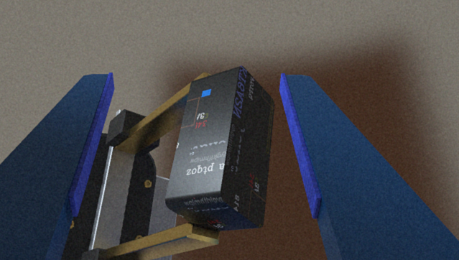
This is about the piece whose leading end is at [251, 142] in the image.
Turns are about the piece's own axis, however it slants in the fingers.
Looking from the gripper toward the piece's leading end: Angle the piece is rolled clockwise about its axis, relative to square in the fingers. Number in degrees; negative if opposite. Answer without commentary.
-7.0
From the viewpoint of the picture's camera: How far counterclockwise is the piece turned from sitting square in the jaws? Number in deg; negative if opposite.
-7.0
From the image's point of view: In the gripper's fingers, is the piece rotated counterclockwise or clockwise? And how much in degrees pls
Clockwise, 7.0°
